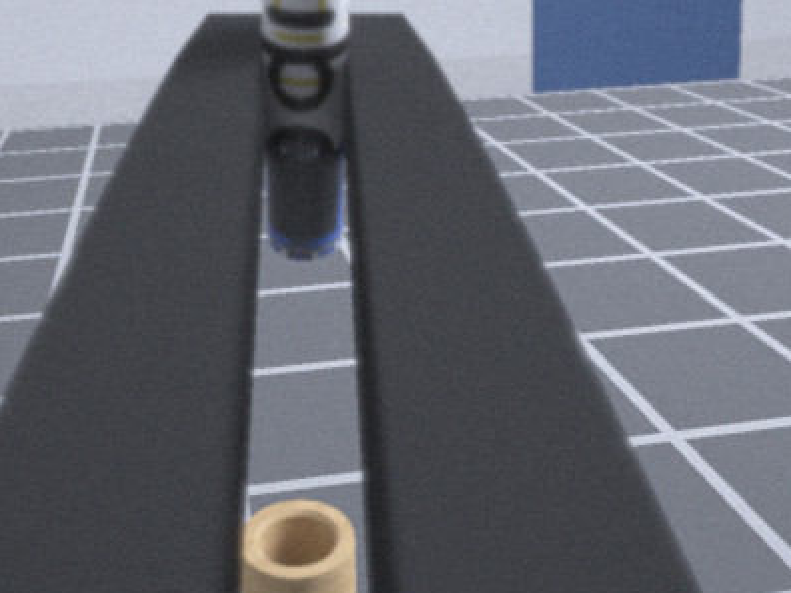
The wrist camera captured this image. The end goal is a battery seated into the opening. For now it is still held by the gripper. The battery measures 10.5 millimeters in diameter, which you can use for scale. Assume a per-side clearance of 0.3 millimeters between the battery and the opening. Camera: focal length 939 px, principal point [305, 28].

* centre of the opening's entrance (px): [297, 536]
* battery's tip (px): [305, 237]
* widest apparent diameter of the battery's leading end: 72 px
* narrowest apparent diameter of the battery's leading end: 49 px
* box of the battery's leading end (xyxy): [269, 214, 341, 262]
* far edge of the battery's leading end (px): [304, 214]
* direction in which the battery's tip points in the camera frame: [0.00, 0.88, 0.48]
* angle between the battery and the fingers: 90°
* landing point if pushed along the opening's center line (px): [315, 527]
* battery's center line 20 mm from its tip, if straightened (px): [300, 97]
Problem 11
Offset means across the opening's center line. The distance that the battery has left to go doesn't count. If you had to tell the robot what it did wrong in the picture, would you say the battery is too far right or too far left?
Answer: I'd say it's too far right.
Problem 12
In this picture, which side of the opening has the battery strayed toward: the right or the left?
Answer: It has strayed toward the right.
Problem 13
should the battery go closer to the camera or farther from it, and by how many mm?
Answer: closer to the camera, 2 mm
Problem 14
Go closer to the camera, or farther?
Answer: Closer.
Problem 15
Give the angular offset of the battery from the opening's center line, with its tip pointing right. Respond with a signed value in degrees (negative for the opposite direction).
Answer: -1
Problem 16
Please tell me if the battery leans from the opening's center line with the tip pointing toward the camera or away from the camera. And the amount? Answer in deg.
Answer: 21° away
